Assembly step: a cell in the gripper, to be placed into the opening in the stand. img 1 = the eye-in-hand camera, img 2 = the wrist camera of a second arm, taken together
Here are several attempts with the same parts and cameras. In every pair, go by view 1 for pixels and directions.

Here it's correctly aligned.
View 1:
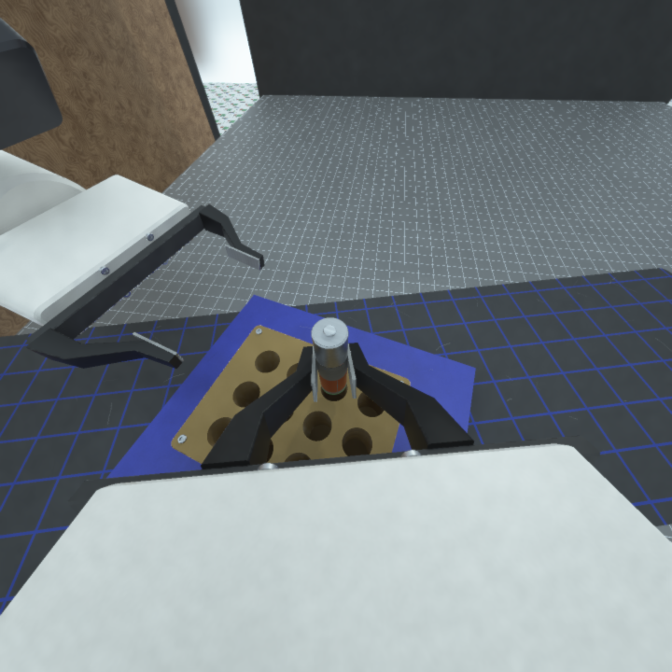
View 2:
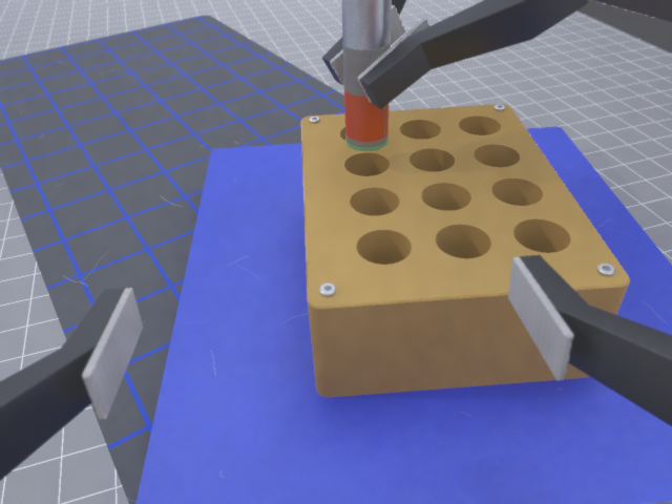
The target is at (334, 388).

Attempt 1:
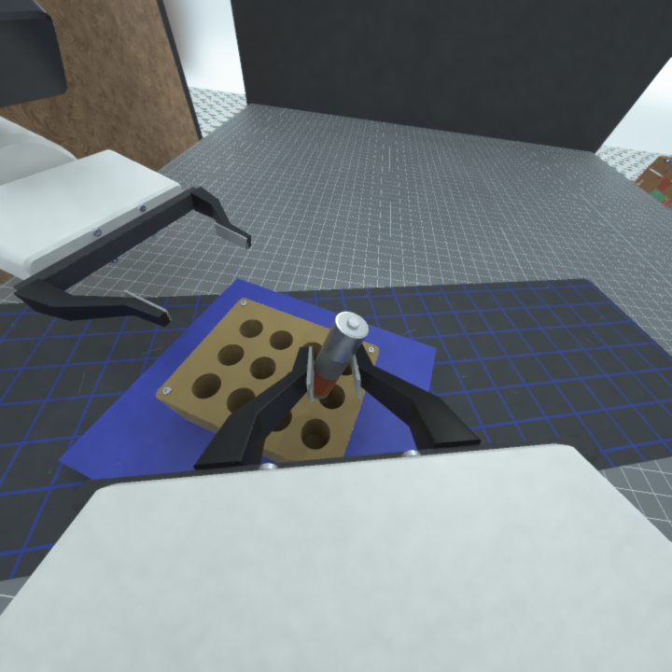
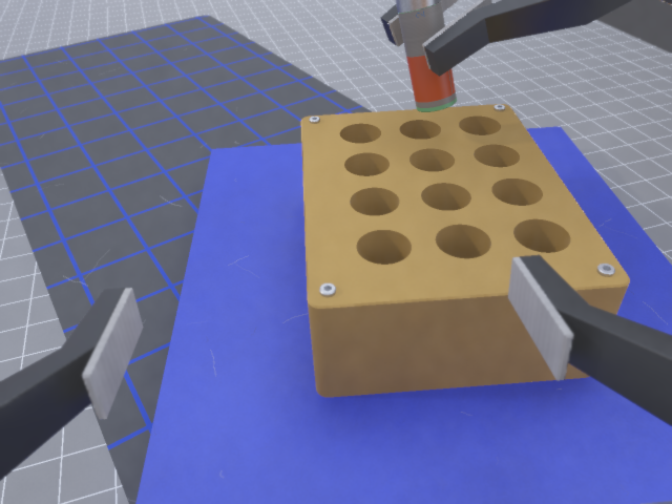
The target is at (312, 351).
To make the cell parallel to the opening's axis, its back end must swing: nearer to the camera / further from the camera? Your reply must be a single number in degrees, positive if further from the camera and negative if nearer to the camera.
-7
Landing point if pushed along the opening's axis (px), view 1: (316, 396)
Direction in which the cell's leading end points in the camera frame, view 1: [-0.33, 0.64, 0.69]

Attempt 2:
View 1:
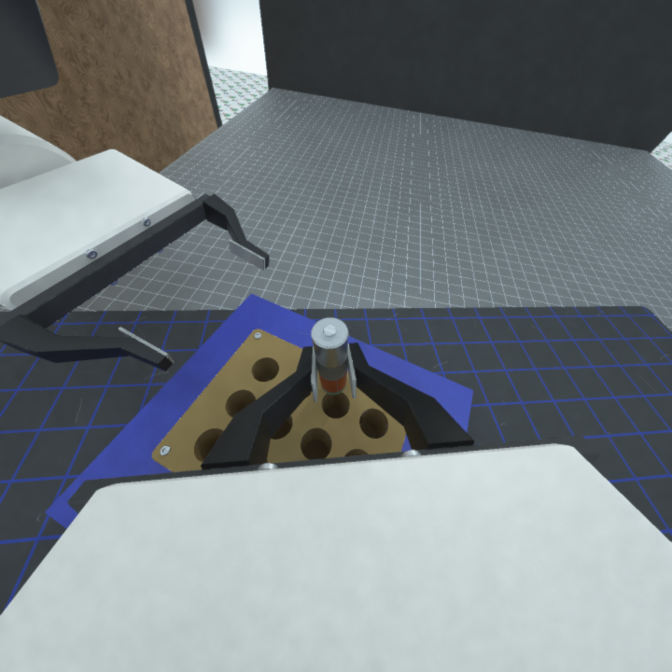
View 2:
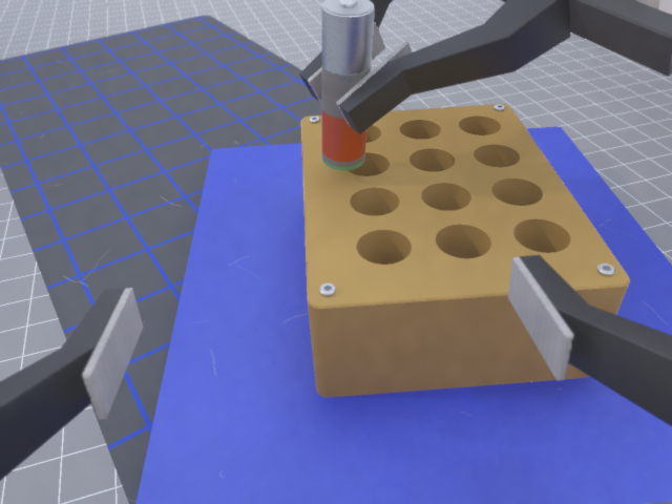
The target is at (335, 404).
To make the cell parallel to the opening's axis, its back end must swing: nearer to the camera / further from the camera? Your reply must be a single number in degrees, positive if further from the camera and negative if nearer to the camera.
+2
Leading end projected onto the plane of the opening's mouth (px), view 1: (332, 386)
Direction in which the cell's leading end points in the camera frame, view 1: [0.02, 0.54, 0.84]

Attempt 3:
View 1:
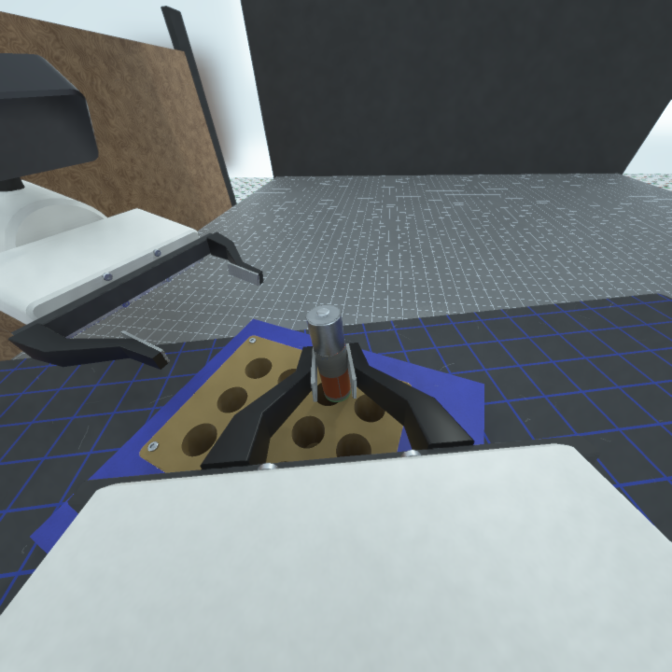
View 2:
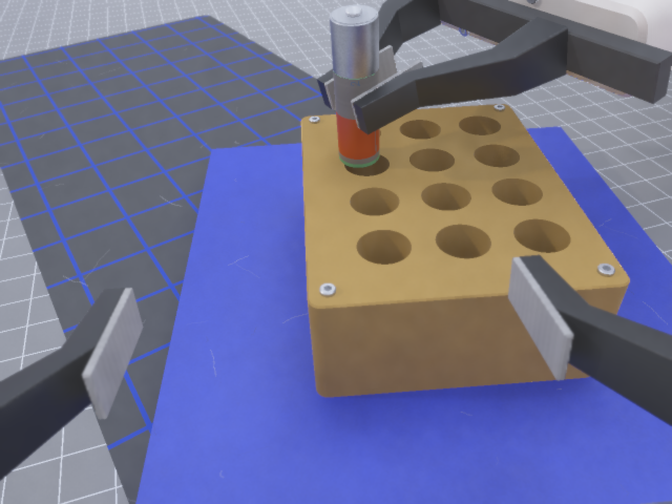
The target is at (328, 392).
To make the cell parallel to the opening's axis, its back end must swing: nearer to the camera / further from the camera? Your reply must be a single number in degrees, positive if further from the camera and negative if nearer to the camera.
-4
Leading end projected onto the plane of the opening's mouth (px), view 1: (337, 392)
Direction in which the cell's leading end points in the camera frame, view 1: [0.12, 0.76, 0.64]
